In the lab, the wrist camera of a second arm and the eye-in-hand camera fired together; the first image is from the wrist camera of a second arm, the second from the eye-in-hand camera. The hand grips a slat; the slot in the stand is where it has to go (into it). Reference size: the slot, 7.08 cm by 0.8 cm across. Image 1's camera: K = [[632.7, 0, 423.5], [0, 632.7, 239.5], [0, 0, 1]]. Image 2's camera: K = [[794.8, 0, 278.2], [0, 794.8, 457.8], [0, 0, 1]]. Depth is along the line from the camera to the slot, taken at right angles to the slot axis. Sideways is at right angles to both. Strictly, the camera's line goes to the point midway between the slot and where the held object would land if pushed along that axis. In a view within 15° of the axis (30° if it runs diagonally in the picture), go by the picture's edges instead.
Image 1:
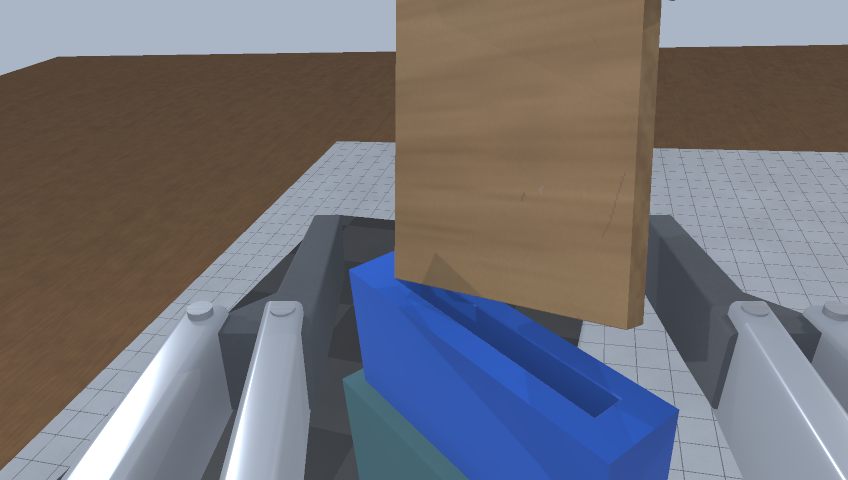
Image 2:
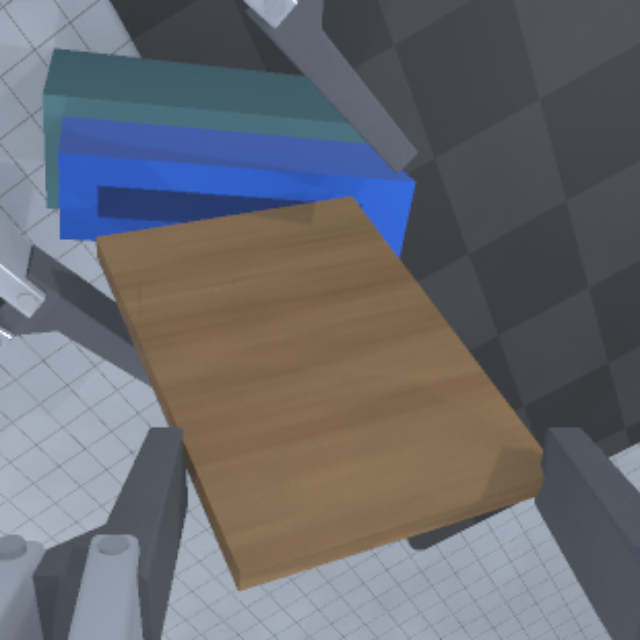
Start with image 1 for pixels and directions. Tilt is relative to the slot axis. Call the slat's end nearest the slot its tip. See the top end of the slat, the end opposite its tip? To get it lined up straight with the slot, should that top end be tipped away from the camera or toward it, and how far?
Toward the camera, 22 degrees.
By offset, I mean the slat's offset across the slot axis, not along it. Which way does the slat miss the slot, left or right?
right
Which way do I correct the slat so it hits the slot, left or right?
left
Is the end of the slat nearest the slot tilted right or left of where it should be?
left
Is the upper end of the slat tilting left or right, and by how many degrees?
Right, 2 degrees
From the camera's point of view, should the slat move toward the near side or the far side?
Toward the far side.
